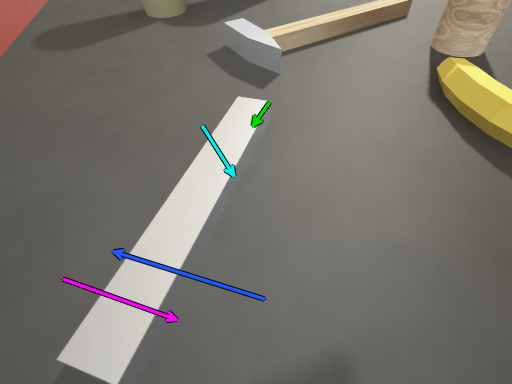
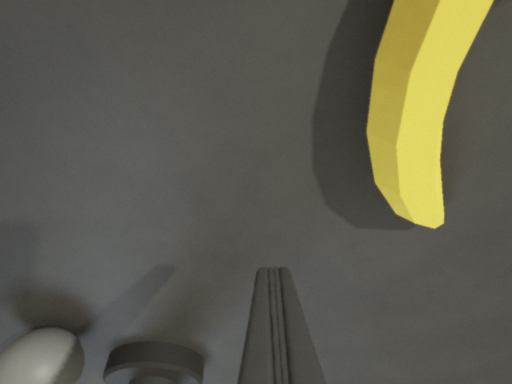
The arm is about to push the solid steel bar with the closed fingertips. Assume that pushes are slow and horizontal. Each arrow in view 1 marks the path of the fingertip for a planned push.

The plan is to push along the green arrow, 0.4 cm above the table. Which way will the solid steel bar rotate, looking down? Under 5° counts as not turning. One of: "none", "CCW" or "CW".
none
